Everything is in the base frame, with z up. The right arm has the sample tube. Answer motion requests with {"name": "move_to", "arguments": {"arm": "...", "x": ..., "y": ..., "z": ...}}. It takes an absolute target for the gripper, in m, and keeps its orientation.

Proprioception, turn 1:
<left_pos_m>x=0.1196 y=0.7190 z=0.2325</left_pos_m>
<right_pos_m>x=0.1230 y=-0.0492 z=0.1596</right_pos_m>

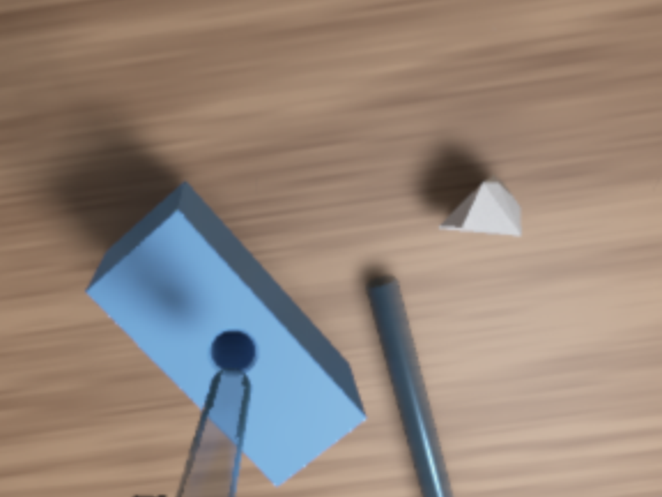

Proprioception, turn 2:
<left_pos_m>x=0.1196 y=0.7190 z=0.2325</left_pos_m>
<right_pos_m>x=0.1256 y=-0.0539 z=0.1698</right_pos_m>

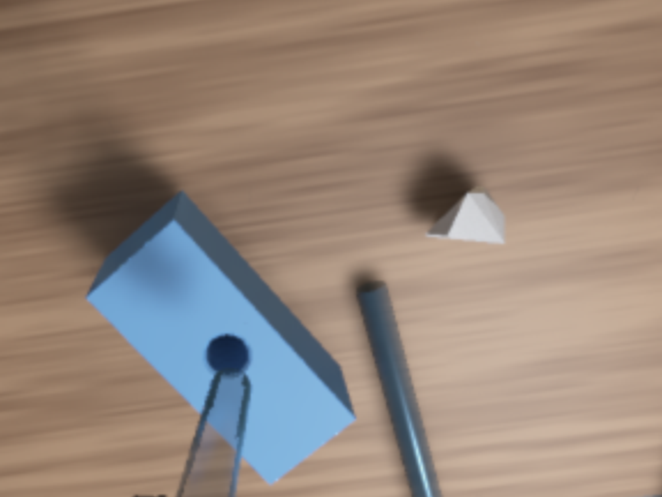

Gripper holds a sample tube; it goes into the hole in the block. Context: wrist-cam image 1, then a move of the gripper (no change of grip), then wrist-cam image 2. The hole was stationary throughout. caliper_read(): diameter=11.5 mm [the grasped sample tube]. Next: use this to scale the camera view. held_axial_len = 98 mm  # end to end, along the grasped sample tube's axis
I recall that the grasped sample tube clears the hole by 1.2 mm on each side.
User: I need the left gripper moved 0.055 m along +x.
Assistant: {"name": "move_to", "arguments": {"arm": "left", "x": 0.1746, "y": 0.7190, "z": 0.2325}}
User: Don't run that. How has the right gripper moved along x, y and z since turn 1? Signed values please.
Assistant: x=0.0026 y=-0.0047 z=0.0102
